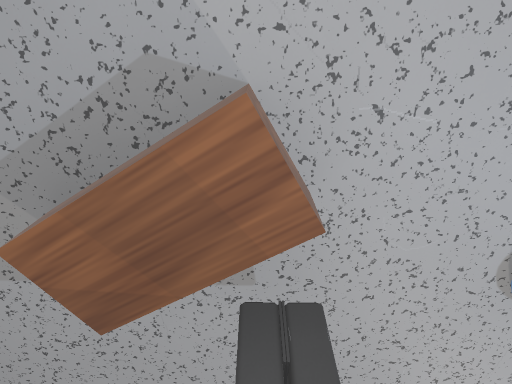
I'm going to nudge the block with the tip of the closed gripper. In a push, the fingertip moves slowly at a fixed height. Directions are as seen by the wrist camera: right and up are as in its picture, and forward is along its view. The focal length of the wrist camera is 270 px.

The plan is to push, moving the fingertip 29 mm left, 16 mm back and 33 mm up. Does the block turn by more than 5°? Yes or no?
Yes

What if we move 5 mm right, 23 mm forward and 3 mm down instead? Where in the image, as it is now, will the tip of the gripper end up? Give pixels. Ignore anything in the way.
(286, 299)

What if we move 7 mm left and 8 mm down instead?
(260, 336)

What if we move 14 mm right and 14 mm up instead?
(317, 279)
